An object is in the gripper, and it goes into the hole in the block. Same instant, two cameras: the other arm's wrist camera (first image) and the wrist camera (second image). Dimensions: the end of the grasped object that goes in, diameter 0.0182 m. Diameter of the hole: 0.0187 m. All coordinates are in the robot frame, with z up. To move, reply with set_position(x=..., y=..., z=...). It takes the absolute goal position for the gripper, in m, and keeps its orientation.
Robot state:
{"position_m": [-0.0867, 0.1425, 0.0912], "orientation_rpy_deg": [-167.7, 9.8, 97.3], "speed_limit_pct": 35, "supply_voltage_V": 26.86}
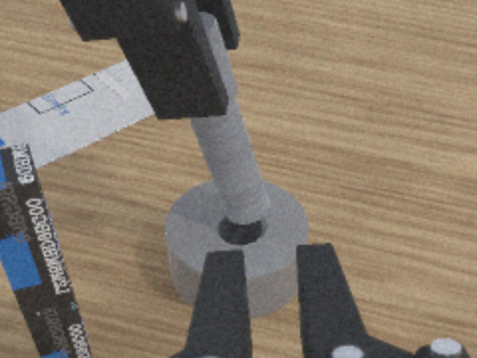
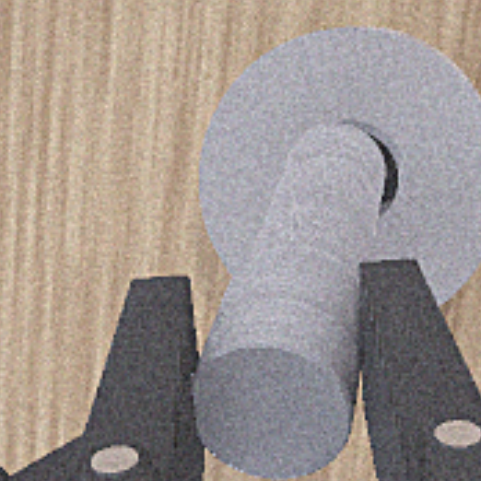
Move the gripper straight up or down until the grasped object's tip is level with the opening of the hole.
set_position(x=-0.0867, y=0.1425, z=0.0830)

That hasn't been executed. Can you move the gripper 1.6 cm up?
set_position(x=-0.0867, y=0.1425, z=0.1072)

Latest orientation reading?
[-167.7, 9.8, 97.3]
